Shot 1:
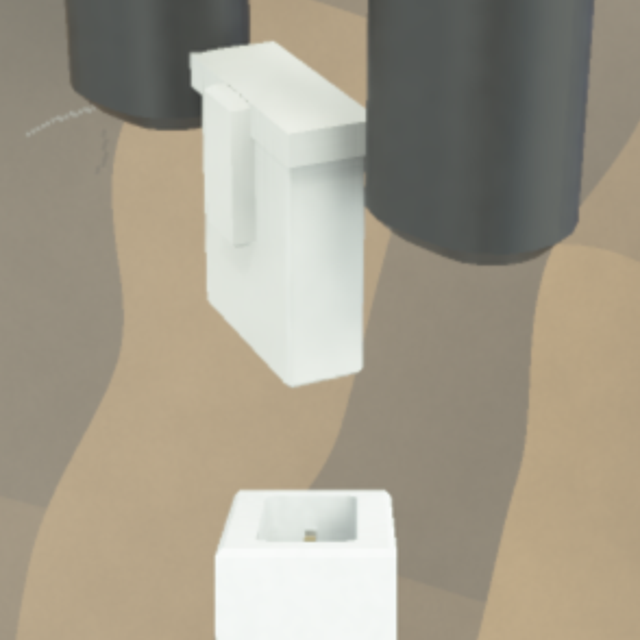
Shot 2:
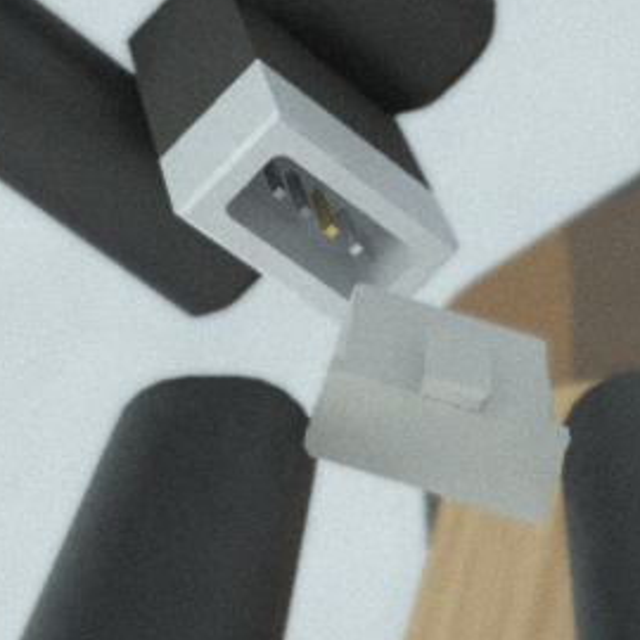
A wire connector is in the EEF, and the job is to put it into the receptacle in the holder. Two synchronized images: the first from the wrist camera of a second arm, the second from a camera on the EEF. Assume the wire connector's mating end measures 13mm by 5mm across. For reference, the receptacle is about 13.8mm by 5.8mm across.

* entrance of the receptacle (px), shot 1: (309, 517)
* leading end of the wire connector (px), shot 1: (282, 336)
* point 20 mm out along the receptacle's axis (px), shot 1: (308, 177)
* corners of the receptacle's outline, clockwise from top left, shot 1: (266, 495), (357, 495), (358, 541), (255, 541)
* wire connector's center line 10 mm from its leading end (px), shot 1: (281, 186)
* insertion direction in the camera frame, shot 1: [0.00, 0.99, 0.14]
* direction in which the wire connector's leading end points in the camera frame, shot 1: [-0.01, 0.87, 0.49]
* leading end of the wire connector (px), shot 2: (440, 344)
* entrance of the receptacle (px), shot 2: (323, 233)
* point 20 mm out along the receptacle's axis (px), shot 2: (393, 409)
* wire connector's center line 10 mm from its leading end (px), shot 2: (438, 404)
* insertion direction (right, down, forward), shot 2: [-0.28, -0.46, 0.85]
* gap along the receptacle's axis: 10 mm
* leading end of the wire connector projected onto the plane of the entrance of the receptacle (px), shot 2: (402, 260)
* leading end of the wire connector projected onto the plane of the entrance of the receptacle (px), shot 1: (283, 497)

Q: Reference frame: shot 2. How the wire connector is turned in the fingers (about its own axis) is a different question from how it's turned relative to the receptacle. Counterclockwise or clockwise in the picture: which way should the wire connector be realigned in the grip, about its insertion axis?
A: counterclockwise

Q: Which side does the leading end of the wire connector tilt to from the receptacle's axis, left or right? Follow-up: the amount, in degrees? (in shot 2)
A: 10 degrees right

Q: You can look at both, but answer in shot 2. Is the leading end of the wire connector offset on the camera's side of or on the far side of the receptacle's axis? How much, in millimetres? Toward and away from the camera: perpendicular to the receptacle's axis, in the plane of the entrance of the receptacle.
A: 5 mm to the far side

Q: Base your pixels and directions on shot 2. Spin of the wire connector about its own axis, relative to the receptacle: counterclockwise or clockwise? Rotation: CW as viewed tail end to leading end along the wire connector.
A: counterclockwise

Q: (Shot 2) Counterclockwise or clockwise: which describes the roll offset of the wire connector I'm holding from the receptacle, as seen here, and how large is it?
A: Counterclockwise, 26°.

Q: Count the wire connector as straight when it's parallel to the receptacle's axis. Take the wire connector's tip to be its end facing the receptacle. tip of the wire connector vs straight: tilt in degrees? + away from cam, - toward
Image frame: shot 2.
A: +19°

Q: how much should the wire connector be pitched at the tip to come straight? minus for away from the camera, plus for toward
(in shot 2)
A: +19°
